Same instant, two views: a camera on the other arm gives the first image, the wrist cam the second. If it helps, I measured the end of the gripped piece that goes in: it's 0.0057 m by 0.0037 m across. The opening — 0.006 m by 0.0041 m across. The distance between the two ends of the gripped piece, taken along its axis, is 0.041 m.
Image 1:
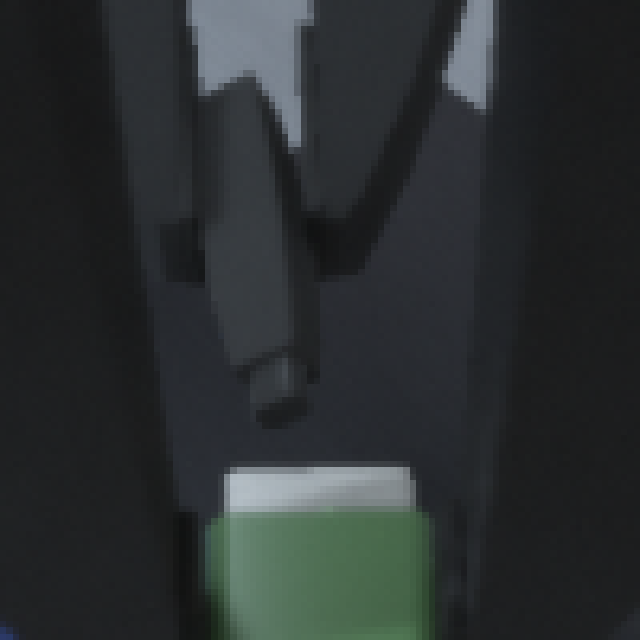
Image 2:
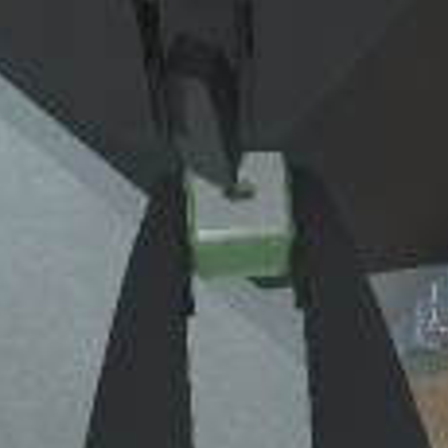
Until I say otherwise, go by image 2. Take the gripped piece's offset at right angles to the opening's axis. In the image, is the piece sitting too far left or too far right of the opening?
Left
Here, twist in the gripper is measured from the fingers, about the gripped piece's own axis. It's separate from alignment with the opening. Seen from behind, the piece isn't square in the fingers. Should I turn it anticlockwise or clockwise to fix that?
anticlockwise
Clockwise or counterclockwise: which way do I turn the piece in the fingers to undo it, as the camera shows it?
counterclockwise
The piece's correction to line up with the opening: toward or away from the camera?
Away
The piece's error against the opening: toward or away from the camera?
Toward
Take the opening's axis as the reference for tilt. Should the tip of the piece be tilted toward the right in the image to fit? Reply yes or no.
no
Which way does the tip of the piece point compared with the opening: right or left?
Right
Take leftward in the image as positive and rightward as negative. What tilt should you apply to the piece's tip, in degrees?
5°
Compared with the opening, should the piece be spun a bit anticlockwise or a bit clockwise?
anticlockwise
